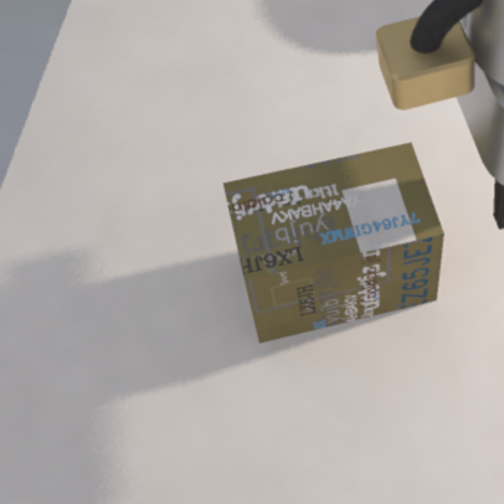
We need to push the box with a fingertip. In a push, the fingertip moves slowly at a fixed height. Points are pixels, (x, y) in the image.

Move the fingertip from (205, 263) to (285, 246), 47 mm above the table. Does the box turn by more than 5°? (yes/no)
no

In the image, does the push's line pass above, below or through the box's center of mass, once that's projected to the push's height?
Through it

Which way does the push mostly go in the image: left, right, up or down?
right
